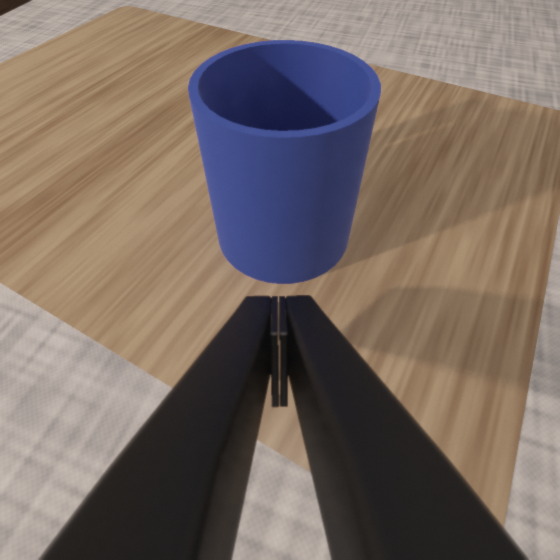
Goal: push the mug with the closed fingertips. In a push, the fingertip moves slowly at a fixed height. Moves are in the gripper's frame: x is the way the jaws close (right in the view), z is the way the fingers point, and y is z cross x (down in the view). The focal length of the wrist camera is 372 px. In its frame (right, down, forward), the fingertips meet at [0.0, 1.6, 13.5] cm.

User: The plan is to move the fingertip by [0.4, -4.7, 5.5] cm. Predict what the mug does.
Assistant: It slides along with almost no turn.

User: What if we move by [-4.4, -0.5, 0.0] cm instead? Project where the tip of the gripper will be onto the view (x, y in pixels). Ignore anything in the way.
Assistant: [155, 313]

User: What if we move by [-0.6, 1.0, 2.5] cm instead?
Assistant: [266, 327]

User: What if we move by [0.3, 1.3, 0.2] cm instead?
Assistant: [288, 356]
